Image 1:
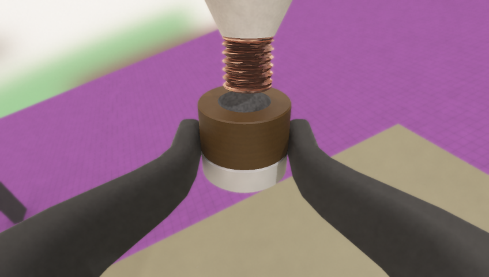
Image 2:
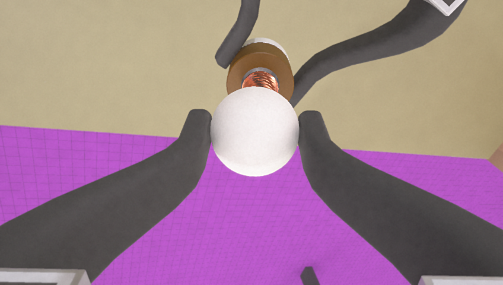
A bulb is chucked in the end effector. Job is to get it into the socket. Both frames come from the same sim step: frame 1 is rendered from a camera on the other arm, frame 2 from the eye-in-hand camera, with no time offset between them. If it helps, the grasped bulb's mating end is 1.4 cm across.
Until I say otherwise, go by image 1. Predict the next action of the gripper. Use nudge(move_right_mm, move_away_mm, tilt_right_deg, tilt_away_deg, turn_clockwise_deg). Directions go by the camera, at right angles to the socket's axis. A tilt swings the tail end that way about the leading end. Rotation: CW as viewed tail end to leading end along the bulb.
nudge(-0.9, 1.3, 0, -6, 0)
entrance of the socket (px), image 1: x=244, y=100
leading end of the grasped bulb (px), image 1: x=247, y=86
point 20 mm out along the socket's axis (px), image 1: x=244, y=29
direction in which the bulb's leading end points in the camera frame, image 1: [0.00, 0.91, 0.42]
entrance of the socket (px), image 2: x=260, y=86
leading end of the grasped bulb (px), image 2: x=260, y=86
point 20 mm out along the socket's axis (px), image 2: x=260, y=107
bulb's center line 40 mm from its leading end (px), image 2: x=252, y=149
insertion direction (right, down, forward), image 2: [0.02, -0.51, 0.86]
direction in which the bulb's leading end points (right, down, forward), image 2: [0.08, -0.59, 0.81]
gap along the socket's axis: 4.7 mm
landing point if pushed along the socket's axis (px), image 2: x=260, y=82
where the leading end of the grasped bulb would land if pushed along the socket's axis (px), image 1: x=247, y=102

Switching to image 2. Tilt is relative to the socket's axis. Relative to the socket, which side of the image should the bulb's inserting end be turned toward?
Left

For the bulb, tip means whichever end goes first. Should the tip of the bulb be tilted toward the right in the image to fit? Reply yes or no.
no

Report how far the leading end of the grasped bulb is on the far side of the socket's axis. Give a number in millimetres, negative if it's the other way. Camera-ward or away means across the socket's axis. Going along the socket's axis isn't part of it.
-1.6

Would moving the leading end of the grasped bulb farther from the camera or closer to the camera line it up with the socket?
farther
